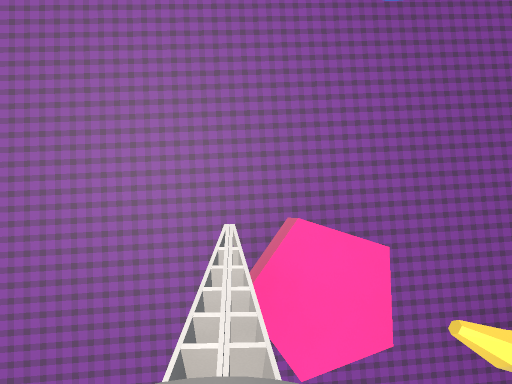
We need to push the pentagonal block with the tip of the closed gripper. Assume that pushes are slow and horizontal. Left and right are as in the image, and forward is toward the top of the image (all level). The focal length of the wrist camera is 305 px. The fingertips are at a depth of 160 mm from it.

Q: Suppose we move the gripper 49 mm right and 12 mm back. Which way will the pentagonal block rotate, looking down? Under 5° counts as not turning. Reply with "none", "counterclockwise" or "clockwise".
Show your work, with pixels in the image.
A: The push goes from (229, 230) to (322, 252).
In the image, it goes mostly right.
The center of mass is at (317, 289).
The push's line passes above the center of mass.
Pushing right, above the center of mass, turns it clockwise.
Answer: clockwise
